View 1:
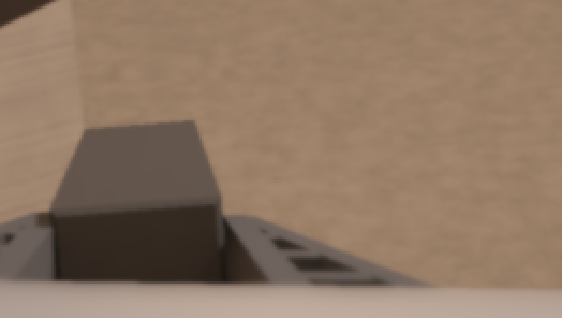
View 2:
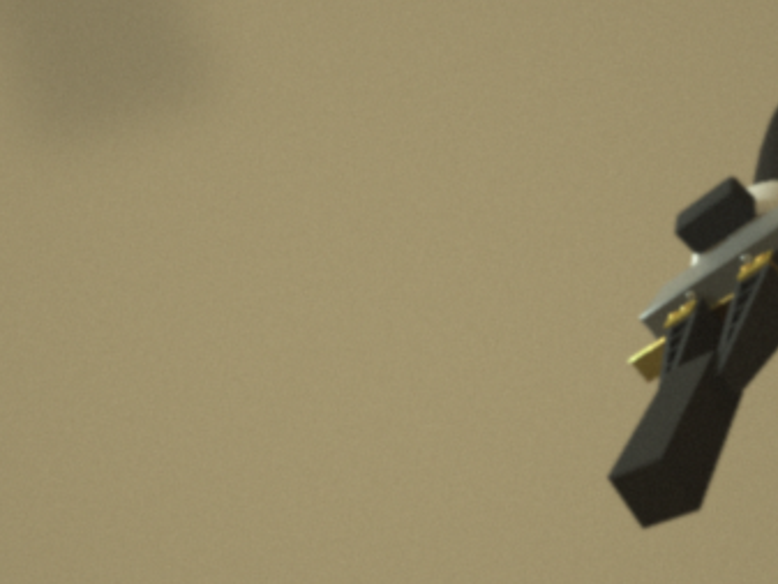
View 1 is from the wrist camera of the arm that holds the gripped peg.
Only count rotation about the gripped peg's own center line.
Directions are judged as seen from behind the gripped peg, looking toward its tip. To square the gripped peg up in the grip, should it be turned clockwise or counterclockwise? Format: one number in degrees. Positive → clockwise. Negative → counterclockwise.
6
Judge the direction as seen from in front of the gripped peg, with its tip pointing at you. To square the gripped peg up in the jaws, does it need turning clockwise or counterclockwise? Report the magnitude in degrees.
6° counterclockwise
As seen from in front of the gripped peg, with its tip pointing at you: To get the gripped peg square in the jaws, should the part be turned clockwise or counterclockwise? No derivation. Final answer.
Counterclockwise
